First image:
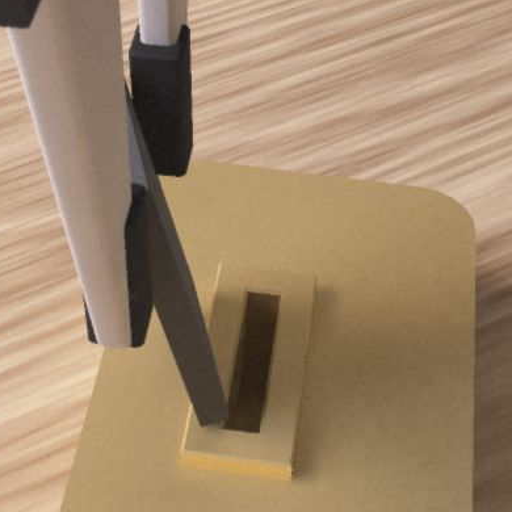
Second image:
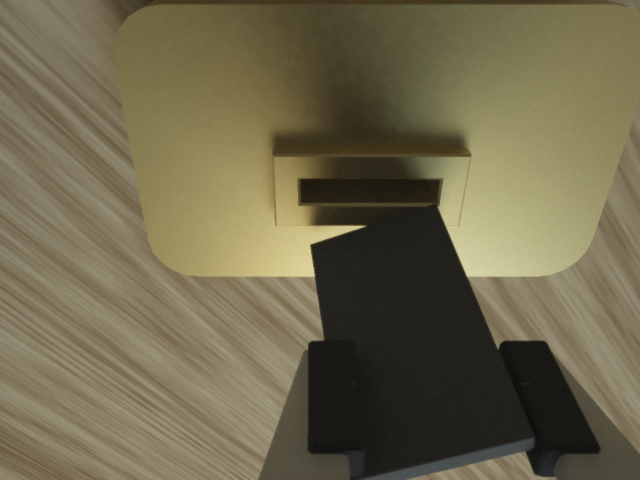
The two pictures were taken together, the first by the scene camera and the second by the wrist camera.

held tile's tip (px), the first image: [197, 352]
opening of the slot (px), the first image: [253, 356]
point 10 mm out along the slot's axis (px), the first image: [256, 313]
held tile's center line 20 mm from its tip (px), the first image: [168, 271]
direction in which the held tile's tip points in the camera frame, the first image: [0.18, 0.61, 0.77]
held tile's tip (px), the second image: [374, 230]
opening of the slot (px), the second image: [369, 192]
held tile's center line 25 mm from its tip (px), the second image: [400, 325]
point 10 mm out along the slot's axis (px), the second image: [374, 216]
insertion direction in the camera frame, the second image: [0.00, -0.54, 0.84]
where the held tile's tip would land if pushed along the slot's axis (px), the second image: [373, 228]
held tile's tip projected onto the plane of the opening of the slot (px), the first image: [197, 356]
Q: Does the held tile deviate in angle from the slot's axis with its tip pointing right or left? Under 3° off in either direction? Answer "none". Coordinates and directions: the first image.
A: right
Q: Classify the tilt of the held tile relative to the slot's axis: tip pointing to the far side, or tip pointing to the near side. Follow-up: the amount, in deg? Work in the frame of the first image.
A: 5° to the far side
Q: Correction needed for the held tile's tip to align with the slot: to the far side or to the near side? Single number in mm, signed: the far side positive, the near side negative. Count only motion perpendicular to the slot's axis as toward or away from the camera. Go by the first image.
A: 0.6
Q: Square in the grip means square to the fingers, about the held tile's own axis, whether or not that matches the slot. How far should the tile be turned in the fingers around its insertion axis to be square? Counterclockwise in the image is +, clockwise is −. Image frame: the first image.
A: -19°
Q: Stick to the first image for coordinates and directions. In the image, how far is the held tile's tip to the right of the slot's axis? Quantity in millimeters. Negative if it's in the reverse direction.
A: -8.7
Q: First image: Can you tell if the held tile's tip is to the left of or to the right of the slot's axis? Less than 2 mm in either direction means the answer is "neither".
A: left
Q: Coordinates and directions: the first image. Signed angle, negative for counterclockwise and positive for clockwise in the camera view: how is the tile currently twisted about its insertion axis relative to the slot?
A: -20°
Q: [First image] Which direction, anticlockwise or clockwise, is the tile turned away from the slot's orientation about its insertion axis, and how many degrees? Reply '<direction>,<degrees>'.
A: anticlockwise,20
